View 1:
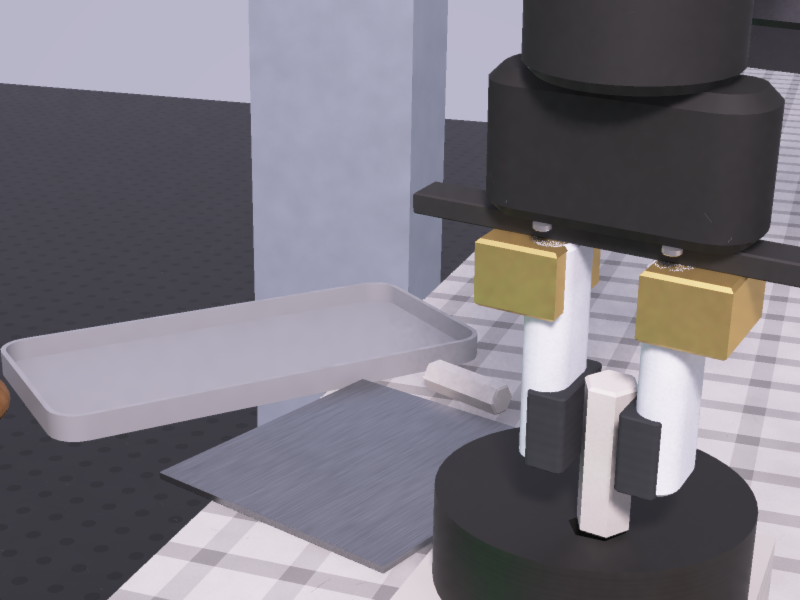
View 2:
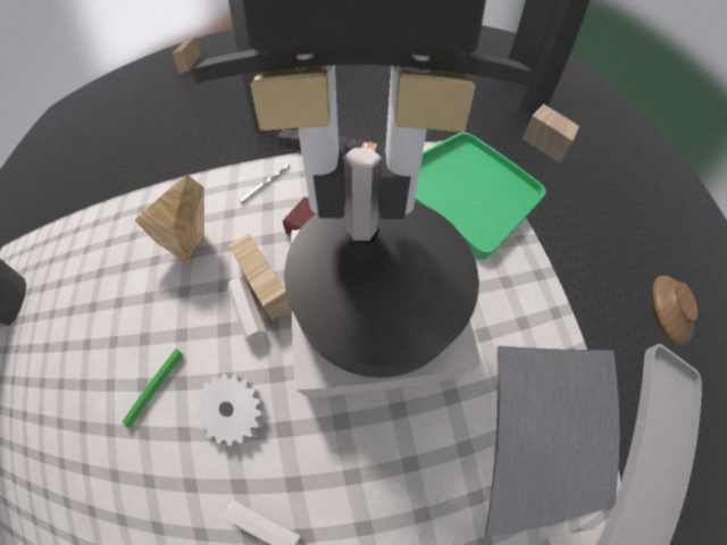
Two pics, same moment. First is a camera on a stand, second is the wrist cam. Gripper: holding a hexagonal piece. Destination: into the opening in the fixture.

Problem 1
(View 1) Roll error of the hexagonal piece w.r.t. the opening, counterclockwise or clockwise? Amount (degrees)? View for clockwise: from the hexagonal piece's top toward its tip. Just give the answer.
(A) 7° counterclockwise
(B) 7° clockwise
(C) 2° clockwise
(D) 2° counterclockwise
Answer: B
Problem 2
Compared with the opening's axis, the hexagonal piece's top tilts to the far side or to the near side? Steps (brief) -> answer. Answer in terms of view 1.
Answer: Tip at (602, 524)
30 mm back along its center line: (608, 430)
If it were straight, that would be at (609, 426)
The difference has a component of 3.8 px to the near side
At about 1.51 px/mm, that's 3.8 / 1.51 = 2.5 mm
Its top leans asin(2.5 / 30) = 5° that way, so its tip points to the far side
Final answer: near side
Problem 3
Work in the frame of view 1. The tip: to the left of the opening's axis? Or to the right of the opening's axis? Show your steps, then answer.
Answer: Tip at (602, 524), opening at (597, 526)
Gap along the axis ≈ 0.7 mm
Pushed straight in, it lands at (602, 526)
Its miss has a component of 5.0 px right
Scale that way ≈ 3.62 px/mm
Offset = 5.0 / 3.62 = 1.4 mm
Final answer: right
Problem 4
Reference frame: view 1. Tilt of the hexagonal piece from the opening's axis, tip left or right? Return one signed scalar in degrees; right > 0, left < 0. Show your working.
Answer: Tip at (602, 524)
30 mm back along its center line: (608, 430)
If it were straight, that would be at (609, 426)
The difference has a component of 0.7 px left
At about 3.74 px/mm, that's 0.7 / 3.74 = 0.2 mm
Its top leans asin(0.2 / 30) = 0° that way
Final answer: 0
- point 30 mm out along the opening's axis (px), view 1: (604, 428)
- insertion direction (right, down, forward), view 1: [-0.02, 0.95, 0.32]
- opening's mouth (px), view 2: (363, 230)
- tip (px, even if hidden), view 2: (361, 230)
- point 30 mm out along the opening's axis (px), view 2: (366, 188)
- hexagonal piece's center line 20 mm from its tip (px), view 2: (361, 201)
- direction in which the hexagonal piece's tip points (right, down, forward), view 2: [-0.01, 0.56, 0.83]
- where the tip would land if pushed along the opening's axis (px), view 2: (361, 231)
